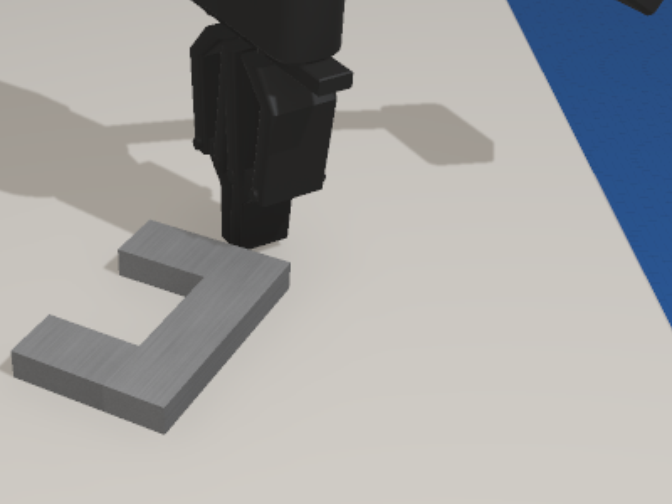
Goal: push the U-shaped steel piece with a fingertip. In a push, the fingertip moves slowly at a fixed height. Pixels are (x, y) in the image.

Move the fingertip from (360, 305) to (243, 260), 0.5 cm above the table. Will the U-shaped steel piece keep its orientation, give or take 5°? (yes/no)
no
